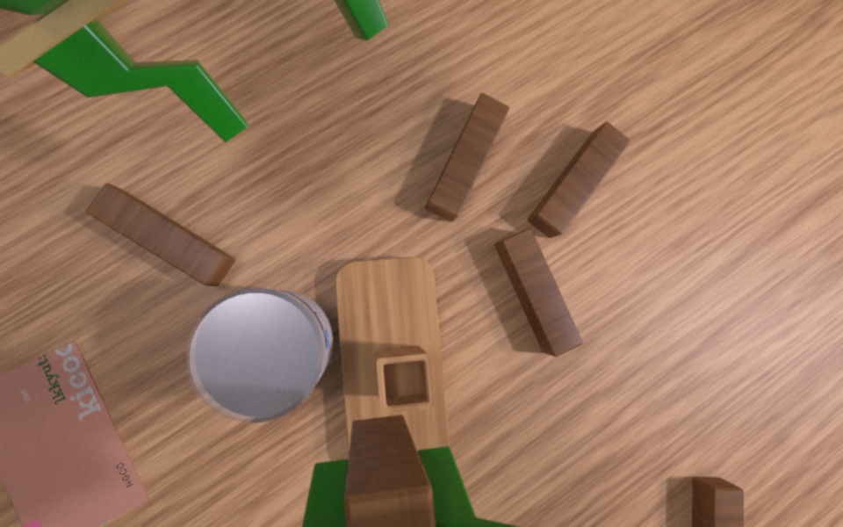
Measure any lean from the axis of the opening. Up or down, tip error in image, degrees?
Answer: Down 2°
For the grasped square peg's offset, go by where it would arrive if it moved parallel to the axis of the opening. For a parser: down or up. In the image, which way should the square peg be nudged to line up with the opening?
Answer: up
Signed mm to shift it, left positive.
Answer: -11.8 mm
